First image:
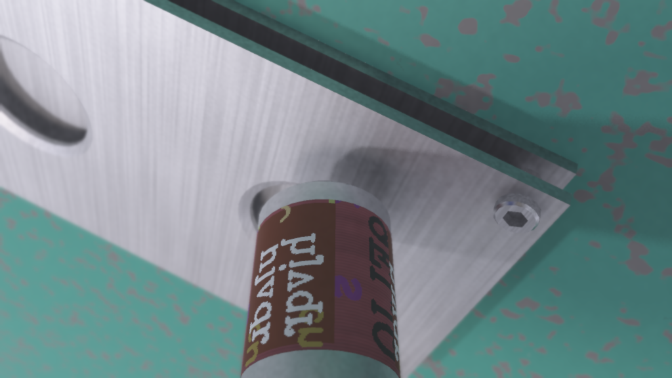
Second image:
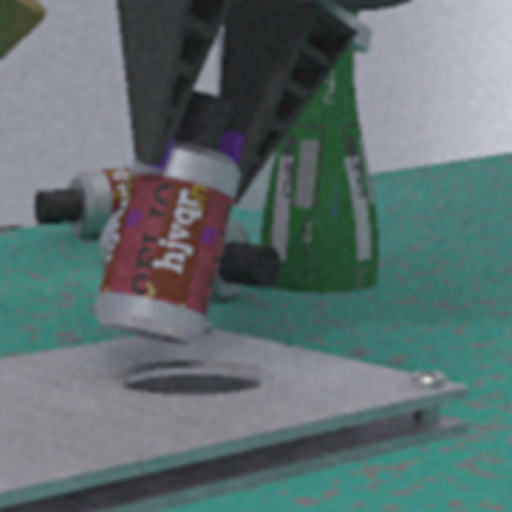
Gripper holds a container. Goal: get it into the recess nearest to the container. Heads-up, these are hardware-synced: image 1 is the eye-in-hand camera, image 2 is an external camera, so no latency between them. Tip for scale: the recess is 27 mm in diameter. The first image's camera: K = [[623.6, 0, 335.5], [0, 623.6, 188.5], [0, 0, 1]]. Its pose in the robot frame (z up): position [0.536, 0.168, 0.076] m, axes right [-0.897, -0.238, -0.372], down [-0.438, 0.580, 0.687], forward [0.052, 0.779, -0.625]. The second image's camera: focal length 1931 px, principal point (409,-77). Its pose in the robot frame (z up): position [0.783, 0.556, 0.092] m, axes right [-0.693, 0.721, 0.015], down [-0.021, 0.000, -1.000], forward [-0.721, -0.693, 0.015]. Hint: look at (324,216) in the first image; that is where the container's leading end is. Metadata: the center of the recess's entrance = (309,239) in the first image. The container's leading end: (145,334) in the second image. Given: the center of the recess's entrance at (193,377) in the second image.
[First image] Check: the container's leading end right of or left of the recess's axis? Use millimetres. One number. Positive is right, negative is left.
+1
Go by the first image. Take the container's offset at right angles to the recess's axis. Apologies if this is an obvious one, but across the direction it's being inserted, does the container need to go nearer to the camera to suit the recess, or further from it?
further
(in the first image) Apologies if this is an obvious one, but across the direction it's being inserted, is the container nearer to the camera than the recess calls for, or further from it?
nearer
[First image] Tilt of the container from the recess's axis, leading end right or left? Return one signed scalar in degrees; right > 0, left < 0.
-20
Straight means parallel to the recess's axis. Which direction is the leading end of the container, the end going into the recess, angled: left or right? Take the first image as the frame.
left
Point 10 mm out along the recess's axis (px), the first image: (287,279)
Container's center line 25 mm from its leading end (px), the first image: (321,353)
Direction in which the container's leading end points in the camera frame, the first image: [0.01, -0.75, 0.66]
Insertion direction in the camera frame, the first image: [0.37, -0.69, 0.62]
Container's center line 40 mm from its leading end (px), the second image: (193,141)
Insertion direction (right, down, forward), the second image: [-0.01, 1.00, -0.01]
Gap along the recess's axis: 6 mm
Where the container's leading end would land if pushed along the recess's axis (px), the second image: (144,362)
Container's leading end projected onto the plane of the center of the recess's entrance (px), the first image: (337,193)
